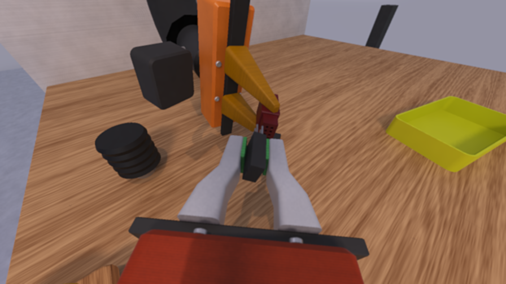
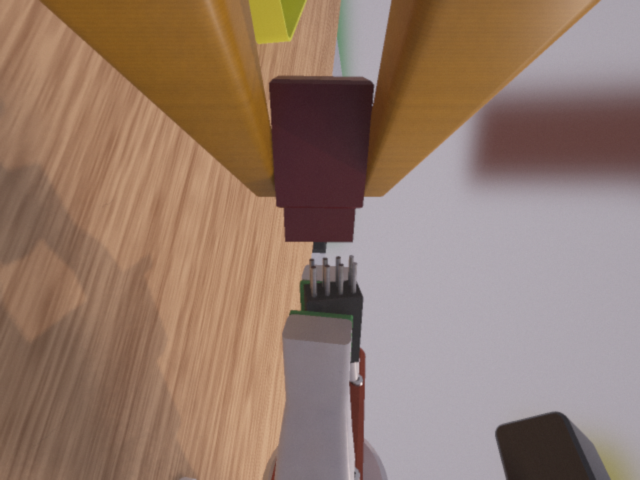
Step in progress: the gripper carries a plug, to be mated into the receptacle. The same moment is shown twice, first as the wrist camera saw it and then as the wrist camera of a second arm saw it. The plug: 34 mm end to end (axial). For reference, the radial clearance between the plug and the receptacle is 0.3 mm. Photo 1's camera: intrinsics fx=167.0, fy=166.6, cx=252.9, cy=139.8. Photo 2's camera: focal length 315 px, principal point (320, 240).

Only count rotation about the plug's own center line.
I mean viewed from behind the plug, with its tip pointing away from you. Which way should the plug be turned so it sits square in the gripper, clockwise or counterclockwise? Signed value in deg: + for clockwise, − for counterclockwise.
-17
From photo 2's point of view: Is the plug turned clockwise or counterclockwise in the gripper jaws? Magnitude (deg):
counterclockwise, 17°
